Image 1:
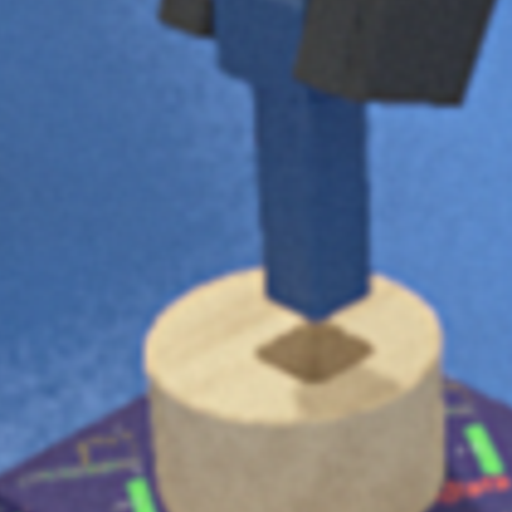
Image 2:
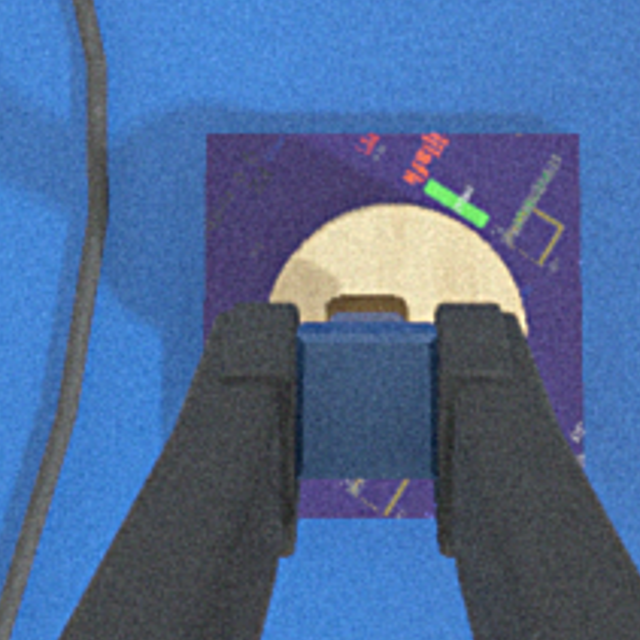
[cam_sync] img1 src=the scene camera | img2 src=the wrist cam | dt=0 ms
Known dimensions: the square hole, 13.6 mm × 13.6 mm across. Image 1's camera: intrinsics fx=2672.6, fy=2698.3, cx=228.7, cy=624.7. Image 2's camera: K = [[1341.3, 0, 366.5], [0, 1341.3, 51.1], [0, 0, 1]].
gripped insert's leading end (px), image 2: (367, 352)
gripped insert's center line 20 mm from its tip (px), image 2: (367, 371)
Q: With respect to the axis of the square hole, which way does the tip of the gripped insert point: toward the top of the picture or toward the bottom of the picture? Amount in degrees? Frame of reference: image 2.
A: 1° up
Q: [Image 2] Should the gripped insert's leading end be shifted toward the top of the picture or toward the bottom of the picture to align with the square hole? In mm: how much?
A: 1.1 mm up
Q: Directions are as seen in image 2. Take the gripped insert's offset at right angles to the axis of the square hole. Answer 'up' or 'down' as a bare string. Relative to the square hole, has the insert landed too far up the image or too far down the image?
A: down
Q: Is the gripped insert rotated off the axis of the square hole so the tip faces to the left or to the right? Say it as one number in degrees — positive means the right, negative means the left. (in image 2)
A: 0
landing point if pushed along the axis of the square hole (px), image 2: (367, 345)
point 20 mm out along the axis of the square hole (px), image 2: (366, 354)
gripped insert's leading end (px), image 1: (318, 294)
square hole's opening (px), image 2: (367, 338)
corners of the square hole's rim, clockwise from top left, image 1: (246, 353), (315, 314), (383, 348), (314, 388)
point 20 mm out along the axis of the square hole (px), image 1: (308, 224)
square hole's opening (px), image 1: (315, 350)
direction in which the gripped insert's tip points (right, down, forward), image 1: [0.06, 0.80, 0.60]
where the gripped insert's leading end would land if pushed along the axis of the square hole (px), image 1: (320, 347)
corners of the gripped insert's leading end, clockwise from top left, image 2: (327, 312), (406, 312), (406, 392), (327, 392)
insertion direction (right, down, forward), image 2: [0.00, 0.10, 1.00]
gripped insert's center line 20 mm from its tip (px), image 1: (312, 163)
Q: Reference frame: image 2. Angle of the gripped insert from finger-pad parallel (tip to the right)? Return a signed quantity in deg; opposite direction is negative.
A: 0
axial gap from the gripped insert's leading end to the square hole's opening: 8.6 mm
